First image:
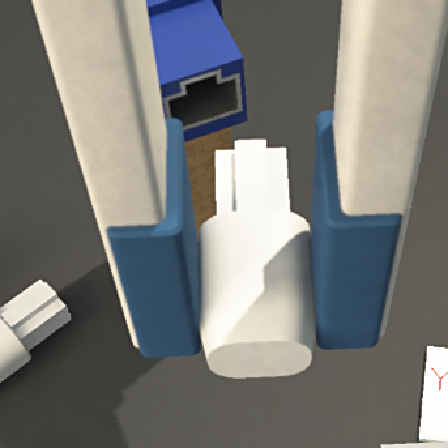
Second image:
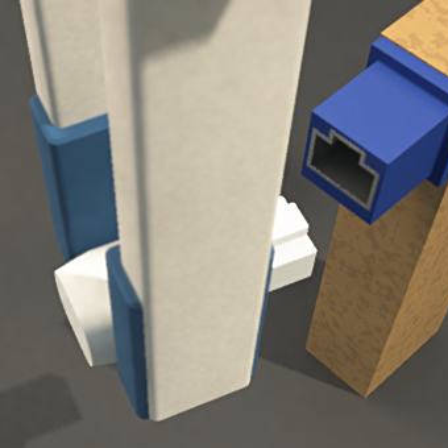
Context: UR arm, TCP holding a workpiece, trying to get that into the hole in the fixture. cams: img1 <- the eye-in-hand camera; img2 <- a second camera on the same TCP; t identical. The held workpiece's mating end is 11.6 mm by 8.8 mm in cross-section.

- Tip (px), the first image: (251, 161)
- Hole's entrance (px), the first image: (203, 104)
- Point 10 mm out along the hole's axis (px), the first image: (224, 145)
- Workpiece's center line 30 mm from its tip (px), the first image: (257, 313)
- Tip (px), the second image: (297, 235)
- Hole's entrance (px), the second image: (341, 169)
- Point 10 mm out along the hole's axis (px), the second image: (299, 203)
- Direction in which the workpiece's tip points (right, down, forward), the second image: [0.92, -0.36, 0.14]
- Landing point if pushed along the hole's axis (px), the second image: (355, 188)
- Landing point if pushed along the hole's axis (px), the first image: (222, 106)
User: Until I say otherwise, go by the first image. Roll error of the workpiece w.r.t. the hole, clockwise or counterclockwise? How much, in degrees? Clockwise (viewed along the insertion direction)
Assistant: Clockwise, 1 deg
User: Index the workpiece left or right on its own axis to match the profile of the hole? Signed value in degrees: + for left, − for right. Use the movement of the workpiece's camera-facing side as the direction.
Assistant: 1
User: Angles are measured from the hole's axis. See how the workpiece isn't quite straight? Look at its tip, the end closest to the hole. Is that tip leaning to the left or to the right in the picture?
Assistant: Right
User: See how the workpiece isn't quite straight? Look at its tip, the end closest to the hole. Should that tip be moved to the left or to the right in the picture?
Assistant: Left
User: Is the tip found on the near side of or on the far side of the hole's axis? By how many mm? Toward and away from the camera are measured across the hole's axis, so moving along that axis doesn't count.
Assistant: Far side, 2.7 mm
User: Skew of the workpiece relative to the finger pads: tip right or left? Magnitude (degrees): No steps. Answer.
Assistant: 0 deg
